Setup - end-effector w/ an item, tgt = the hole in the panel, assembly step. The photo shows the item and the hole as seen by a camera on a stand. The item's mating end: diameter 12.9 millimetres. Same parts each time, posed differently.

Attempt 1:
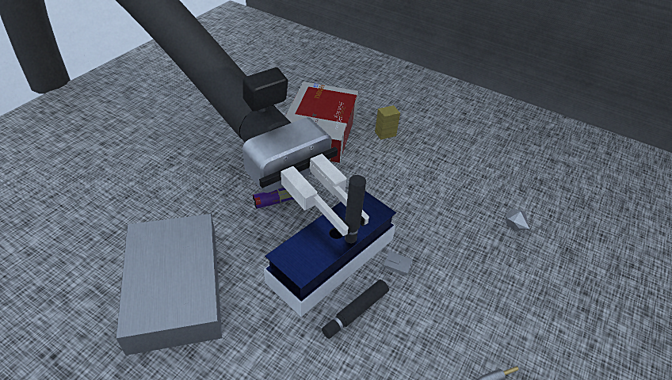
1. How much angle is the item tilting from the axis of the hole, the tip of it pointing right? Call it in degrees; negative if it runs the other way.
0
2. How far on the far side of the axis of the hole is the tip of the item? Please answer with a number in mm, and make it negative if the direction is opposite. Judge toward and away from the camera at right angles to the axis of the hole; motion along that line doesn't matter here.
-6
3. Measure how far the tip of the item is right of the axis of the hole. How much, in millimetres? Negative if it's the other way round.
15
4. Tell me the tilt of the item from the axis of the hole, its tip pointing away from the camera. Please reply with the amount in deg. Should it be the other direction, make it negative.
-1
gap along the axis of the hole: 0 mm

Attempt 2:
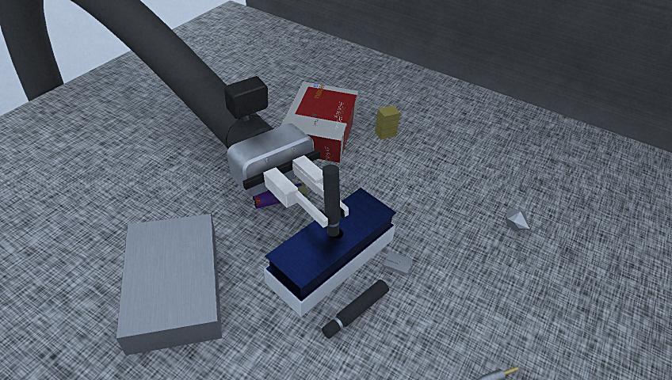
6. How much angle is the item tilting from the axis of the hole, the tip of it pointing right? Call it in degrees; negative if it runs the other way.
5
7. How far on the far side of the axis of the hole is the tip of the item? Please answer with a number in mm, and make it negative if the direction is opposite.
0
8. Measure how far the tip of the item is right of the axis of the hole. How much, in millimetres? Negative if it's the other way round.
-3
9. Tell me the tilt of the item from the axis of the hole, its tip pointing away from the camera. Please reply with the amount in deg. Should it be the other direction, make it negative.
-5
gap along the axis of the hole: 1 mm
